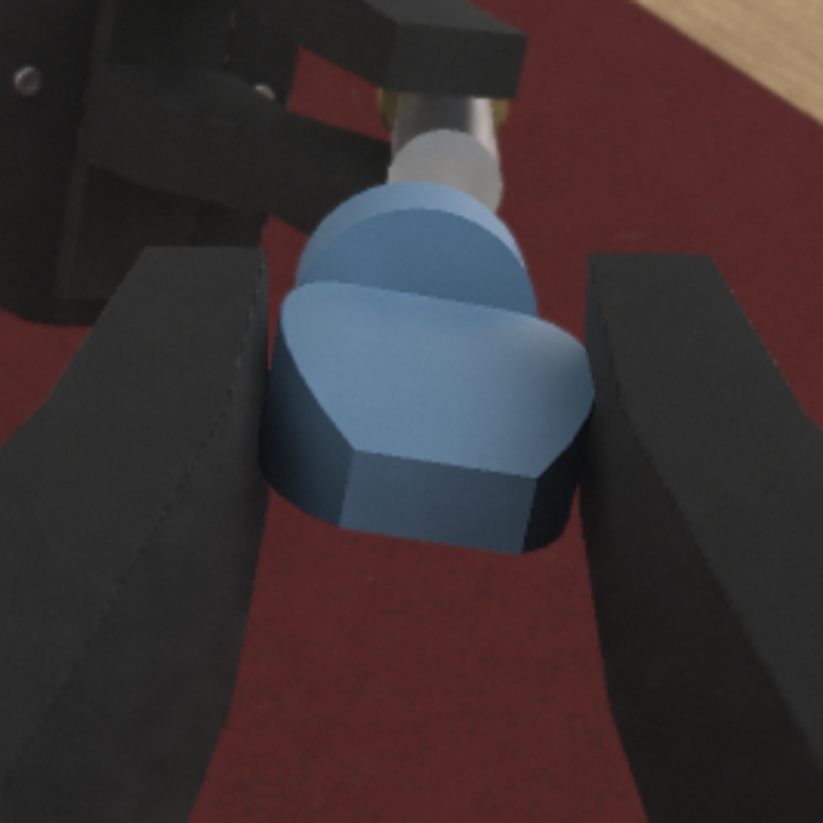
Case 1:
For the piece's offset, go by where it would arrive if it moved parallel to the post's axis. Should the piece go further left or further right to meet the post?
right
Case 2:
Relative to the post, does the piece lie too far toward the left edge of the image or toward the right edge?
It lies too far toward the left edge.
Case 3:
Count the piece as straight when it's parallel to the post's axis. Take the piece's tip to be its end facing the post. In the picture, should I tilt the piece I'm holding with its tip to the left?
No
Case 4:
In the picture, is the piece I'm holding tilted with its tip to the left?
Yes
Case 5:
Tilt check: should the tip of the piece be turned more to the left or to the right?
right
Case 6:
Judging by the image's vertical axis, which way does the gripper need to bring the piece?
Down
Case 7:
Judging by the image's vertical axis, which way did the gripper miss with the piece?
Up
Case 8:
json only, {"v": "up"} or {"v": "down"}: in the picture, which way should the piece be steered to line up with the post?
{"v": "down"}
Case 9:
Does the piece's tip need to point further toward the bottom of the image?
Yes
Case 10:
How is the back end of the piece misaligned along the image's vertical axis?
Tilted down
